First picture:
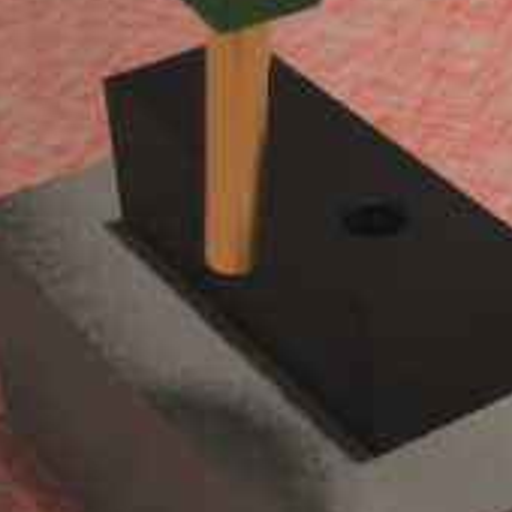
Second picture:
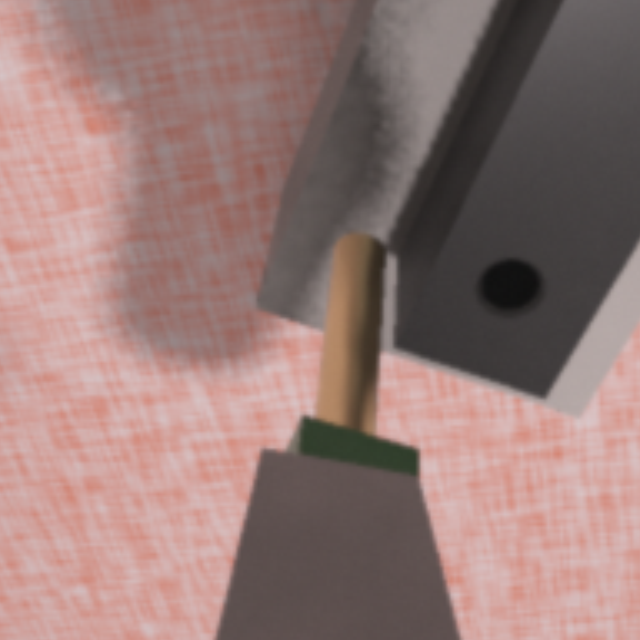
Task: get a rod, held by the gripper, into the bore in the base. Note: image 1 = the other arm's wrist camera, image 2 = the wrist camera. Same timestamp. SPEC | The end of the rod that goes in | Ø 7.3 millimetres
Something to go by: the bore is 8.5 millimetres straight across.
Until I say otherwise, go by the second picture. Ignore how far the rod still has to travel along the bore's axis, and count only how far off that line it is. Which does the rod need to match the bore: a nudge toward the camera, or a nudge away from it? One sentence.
It needs a nudge away from the camera.

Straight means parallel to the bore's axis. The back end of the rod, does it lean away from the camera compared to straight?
Yes

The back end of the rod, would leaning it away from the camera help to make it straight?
No
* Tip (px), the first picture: (233, 261)
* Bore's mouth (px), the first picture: (373, 216)
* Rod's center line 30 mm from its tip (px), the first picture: (237, 65)
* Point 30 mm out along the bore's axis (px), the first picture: (366, 16)
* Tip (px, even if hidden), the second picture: (360, 249)
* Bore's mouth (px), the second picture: (510, 288)
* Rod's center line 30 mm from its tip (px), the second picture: (346, 405)
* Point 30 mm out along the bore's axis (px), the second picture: (526, 421)
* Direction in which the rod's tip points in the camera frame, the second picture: [0.01, -0.64, 0.77]
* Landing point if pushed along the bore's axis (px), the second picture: (361, 241)
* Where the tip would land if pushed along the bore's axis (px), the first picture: (234, 277)

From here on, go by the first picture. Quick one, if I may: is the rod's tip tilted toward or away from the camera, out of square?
Away

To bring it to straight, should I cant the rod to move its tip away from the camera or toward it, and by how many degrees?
Tip toward the camera, 5°
